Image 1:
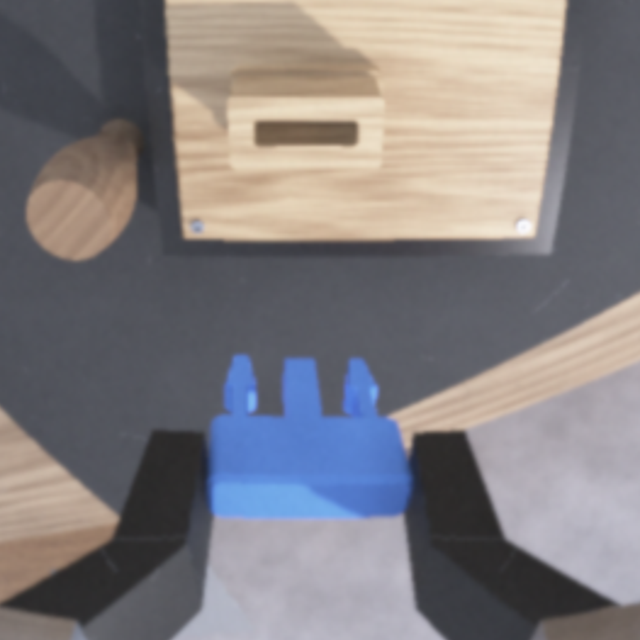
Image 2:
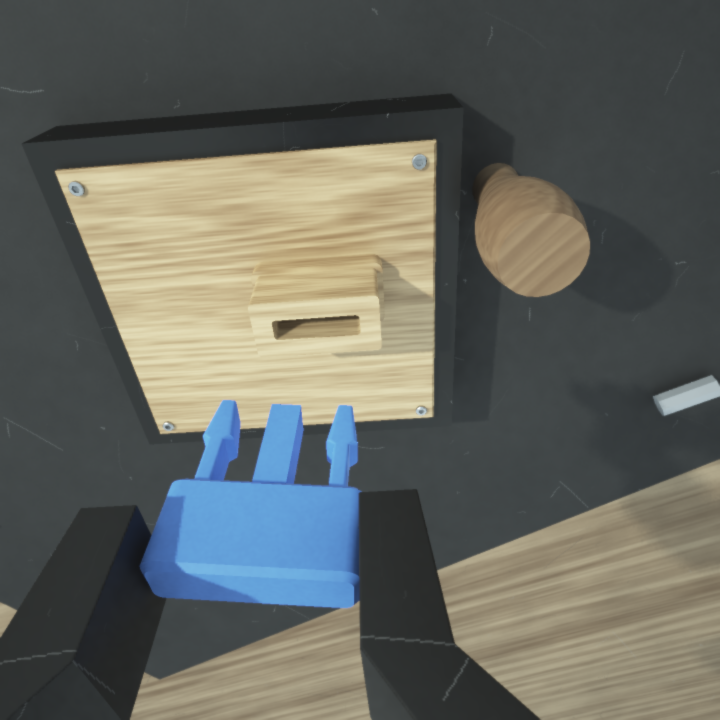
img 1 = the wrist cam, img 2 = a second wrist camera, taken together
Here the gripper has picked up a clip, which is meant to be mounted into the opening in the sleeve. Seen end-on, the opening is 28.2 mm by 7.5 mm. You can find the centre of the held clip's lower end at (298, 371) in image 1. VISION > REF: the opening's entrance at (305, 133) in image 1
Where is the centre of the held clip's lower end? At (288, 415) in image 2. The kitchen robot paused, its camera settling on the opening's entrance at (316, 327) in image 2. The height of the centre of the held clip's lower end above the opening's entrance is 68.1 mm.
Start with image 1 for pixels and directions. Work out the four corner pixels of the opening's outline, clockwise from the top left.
(252, 120), (359, 120), (358, 146), (253, 146)
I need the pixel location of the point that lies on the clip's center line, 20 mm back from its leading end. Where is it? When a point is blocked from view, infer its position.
(305, 440)
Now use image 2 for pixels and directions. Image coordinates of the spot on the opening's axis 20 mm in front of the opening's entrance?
(312, 364)
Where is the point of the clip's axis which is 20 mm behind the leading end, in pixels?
(269, 504)
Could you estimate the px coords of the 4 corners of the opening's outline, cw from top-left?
(271, 320), (359, 314), (361, 334), (274, 340)
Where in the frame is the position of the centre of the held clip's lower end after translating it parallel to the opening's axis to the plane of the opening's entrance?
(311, 261)
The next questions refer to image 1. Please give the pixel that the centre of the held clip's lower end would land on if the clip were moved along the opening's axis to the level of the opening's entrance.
(301, 211)
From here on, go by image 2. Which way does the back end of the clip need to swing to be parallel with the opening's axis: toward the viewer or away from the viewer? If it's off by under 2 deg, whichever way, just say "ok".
Toward
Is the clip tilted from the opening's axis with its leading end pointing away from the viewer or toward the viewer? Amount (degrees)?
5 deg toward
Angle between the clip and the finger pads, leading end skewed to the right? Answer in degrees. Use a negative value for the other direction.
4
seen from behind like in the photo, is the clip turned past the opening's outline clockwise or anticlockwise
clockwise
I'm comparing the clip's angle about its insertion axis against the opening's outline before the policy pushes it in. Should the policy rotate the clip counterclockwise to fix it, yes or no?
Yes.
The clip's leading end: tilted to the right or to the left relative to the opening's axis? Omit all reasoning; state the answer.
Right
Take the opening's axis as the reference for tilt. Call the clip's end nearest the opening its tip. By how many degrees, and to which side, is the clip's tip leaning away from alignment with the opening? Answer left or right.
3 degrees, right
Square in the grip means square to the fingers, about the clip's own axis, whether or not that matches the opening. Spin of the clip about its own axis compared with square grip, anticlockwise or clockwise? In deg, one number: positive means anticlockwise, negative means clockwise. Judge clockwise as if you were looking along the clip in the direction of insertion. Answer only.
-5
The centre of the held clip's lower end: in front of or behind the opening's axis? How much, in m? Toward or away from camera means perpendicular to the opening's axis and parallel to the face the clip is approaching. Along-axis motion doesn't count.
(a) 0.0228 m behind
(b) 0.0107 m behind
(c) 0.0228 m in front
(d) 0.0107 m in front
c
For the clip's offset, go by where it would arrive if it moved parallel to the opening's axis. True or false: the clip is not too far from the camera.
True
